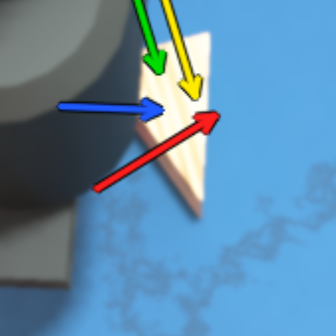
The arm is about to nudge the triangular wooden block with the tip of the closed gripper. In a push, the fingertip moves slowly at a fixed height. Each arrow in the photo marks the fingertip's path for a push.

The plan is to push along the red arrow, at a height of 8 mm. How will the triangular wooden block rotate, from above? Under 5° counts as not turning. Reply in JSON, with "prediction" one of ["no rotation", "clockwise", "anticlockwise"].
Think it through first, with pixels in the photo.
The push goes from (96, 188) to (214, 115).
In the photo, it goes mostly right.
The center of mass is at (170, 108).
The push's line passes below the center of mass.
Pushing right, below the center of mass, turns it counterclockwise.
Answer: {"prediction": "anticlockwise"}
